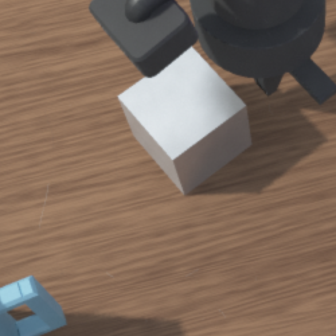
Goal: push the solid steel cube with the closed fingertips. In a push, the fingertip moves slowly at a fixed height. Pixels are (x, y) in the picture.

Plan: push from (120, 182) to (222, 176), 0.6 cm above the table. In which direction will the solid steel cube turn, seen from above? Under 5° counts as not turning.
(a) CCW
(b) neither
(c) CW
a

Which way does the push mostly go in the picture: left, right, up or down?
right
